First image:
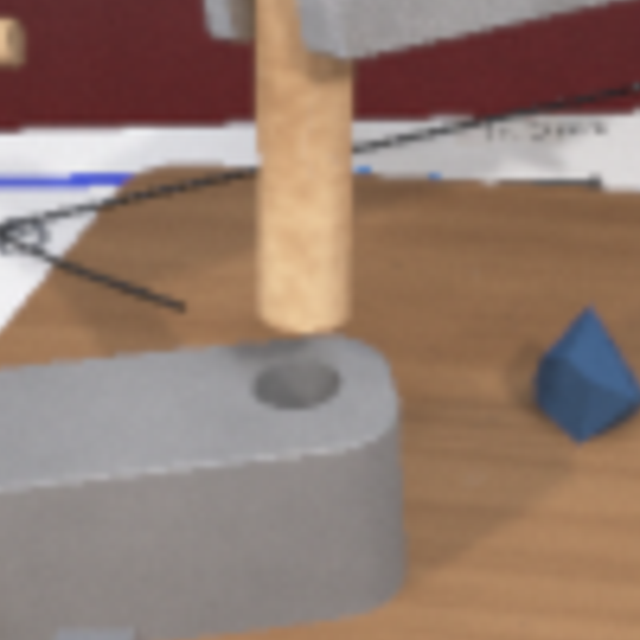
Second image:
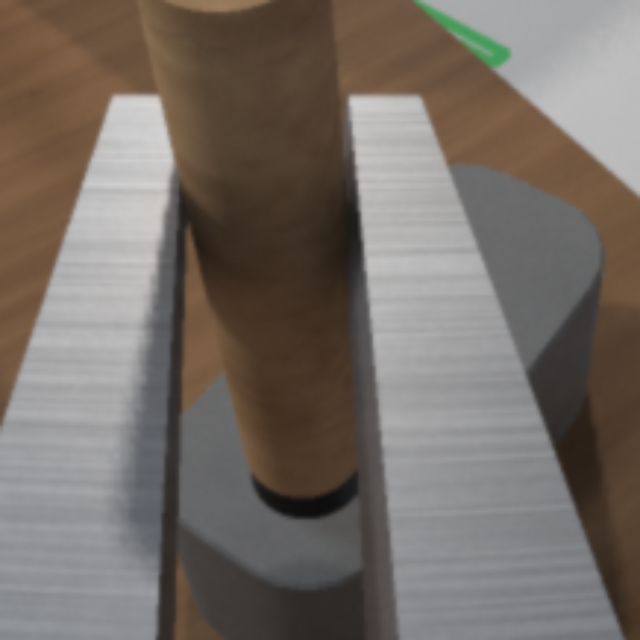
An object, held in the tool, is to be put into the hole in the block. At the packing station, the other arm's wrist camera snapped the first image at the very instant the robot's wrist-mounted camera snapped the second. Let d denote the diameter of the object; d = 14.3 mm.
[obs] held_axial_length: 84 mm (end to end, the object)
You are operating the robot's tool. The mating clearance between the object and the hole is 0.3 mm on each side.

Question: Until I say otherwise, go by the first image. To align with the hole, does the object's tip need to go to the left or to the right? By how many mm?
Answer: 2 mm left
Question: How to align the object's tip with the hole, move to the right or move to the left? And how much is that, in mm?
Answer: 2 mm left
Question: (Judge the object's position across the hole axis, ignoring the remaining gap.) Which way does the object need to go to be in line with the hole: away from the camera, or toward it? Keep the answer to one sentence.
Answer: It needs to go toward the camera.
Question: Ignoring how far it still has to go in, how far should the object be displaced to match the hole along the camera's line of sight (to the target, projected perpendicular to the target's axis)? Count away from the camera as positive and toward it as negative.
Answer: -2 mm
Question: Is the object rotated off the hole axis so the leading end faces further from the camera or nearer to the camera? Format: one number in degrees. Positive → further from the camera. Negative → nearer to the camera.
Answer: -4.7
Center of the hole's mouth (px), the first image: (296, 384)
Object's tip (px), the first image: (304, 312)
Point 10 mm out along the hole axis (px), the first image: (291, 332)
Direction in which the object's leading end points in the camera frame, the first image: [-0.07, 0.87, 0.49]
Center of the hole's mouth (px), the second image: (308, 469)
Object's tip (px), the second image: (303, 443)
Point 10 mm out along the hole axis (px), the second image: (302, 429)
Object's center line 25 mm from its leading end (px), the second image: (288, 344)
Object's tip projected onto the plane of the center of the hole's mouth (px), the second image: (310, 492)
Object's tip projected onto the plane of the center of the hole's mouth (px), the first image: (310, 375)
